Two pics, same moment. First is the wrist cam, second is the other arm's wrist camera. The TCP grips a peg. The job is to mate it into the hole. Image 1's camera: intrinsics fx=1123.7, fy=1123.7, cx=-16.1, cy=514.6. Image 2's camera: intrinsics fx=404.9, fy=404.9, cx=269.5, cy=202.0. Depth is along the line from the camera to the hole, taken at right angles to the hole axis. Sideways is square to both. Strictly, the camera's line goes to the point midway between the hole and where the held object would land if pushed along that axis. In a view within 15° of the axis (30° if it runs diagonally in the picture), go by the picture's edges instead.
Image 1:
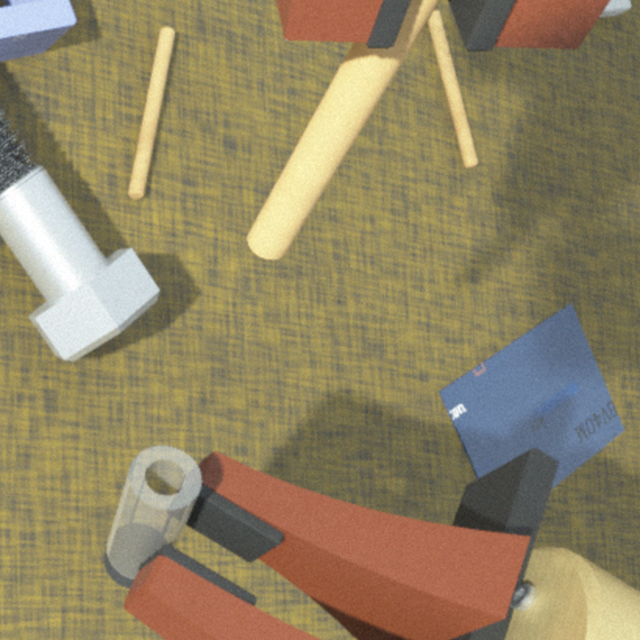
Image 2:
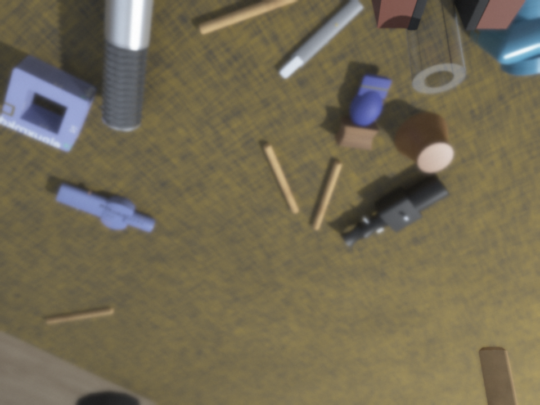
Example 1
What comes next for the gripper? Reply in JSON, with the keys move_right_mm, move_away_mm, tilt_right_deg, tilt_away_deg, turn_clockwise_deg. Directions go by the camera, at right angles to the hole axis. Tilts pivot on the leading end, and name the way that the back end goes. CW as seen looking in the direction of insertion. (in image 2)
{"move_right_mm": -2.3, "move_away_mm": 0.9, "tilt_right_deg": -2, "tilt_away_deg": 7, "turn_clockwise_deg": 0}
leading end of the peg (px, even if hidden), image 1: (265, 246)
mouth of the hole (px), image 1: (165, 477)
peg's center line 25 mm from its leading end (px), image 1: (366, 72)
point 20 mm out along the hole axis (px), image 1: (189, 410)
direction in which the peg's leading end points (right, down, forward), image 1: [-0.14, 0.42, 0.90]
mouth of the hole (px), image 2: (438, 79)
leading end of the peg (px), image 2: (491, 347)
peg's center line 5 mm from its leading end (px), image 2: (497, 377)
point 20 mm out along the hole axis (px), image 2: (450, 159)
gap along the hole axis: 58.0 mm
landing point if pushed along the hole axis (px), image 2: (449, 74)
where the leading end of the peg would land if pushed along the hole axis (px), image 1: (172, 490)
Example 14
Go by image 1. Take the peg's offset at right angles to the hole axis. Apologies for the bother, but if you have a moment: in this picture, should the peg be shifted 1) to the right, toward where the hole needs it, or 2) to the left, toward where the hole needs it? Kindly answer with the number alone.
2
